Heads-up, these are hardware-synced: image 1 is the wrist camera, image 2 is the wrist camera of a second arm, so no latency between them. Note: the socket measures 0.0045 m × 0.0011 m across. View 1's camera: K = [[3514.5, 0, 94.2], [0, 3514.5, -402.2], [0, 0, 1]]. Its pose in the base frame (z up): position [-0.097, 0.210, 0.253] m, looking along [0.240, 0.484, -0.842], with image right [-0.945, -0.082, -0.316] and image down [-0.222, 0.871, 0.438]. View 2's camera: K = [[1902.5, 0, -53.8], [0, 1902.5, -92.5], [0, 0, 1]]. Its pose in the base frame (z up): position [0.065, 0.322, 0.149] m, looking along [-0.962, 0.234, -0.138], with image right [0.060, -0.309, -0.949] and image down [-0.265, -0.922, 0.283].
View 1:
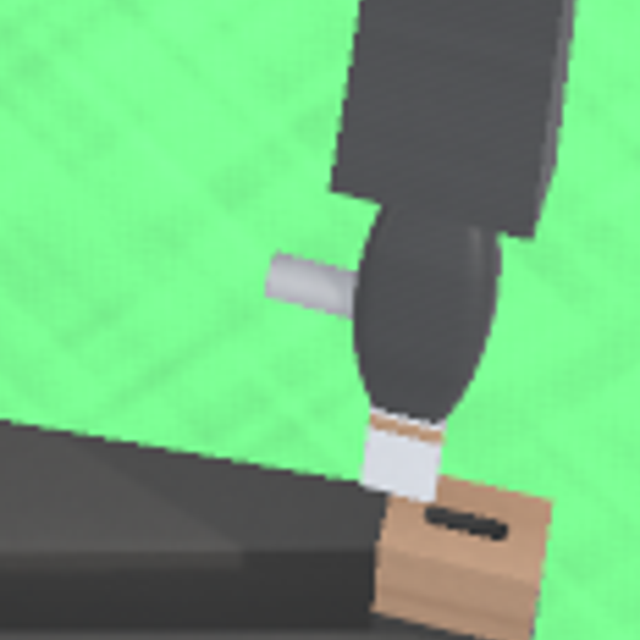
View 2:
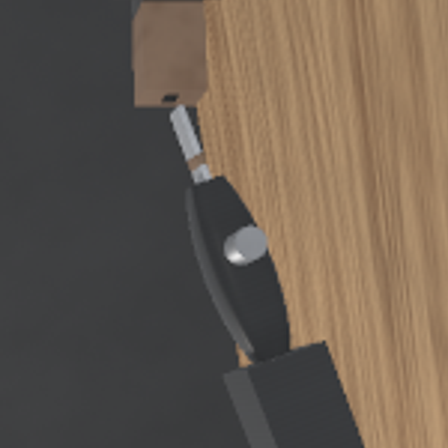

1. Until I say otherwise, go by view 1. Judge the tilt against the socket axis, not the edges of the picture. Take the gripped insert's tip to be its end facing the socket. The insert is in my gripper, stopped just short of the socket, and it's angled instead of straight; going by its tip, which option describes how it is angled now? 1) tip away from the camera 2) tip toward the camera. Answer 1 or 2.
2

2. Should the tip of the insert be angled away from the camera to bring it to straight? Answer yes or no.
yes

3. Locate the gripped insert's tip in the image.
(397,491)

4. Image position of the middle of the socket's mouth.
(466,522)

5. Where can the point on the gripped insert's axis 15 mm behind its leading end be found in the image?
(431,258)

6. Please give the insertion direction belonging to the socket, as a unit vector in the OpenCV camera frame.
[0.02, 0.69, 0.72]

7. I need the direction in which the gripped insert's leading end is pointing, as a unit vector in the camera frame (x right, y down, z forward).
[-0.07, 0.88, 0.46]

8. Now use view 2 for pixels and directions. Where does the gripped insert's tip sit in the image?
(176,109)

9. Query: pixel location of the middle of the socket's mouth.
(170,98)

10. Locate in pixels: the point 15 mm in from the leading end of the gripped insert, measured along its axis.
(248,297)

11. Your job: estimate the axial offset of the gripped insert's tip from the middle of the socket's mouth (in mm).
2

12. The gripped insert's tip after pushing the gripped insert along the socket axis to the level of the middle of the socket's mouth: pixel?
(175,90)

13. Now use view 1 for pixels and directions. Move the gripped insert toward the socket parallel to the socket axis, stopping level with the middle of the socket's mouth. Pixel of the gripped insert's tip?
(396,506)

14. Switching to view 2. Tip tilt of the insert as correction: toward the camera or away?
As correction, the tip should be tilted 3° away from the camera.

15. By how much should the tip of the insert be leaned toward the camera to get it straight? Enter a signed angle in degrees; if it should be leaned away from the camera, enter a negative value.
-3°
